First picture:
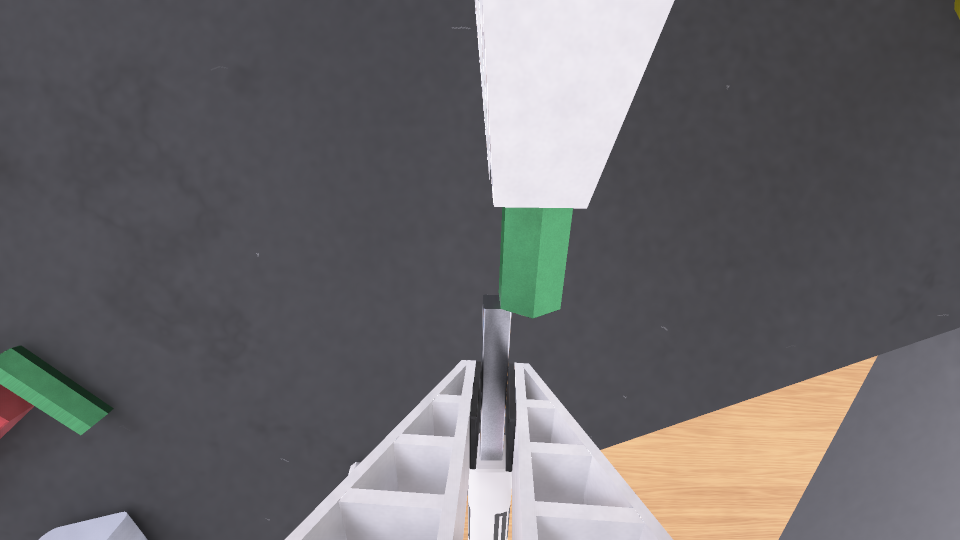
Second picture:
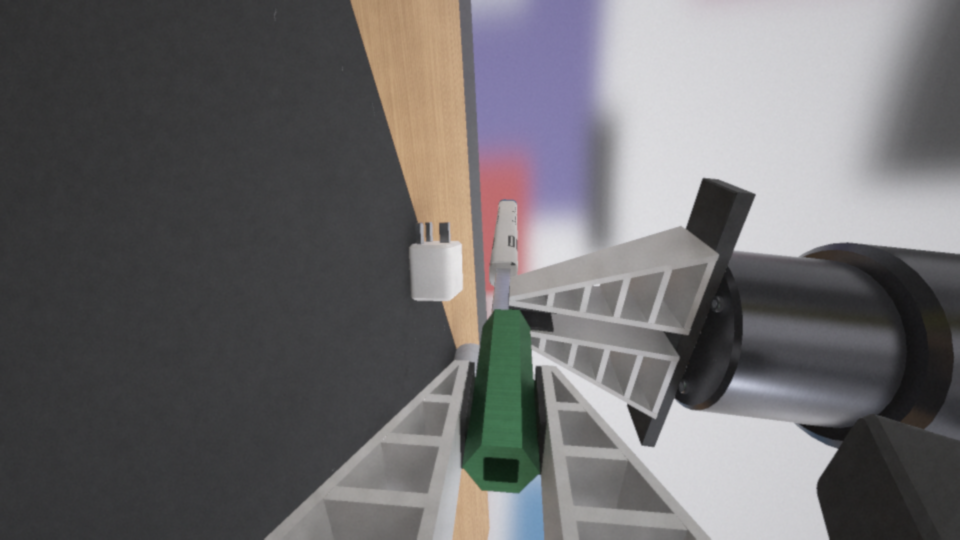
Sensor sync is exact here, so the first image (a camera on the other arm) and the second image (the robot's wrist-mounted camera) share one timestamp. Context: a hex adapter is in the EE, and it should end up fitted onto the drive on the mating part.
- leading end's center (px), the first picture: (528, 301)
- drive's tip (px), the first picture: (497, 301)
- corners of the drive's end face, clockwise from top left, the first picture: (482, 294), (509, 294), (512, 309), (483, 308)
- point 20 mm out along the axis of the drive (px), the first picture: (500, 217)
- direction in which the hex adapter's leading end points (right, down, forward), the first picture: [-0.02, 0.91, 0.42]
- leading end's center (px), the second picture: (506, 326)
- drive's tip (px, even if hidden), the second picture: (498, 341)
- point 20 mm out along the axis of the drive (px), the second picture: (495, 386)
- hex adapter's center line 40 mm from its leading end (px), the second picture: (502, 435)
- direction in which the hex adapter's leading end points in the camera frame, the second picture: [0.08, -0.41, 0.91]
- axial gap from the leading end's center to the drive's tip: 1.5 mm
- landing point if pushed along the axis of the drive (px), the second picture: (506, 324)
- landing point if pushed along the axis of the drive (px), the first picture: (527, 306)

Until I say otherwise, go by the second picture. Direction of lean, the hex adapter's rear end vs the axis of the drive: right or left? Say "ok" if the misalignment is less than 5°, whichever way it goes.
ok

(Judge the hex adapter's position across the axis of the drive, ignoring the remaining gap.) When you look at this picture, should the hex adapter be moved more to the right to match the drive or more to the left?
left

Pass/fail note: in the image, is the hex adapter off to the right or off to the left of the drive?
Off to the right

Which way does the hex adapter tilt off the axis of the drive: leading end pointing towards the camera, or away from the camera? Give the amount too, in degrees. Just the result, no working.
0°

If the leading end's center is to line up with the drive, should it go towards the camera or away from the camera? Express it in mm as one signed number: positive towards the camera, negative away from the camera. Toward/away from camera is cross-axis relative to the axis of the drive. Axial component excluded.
-6.8

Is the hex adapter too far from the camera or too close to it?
Too close to the camera, by 6.8 mm.
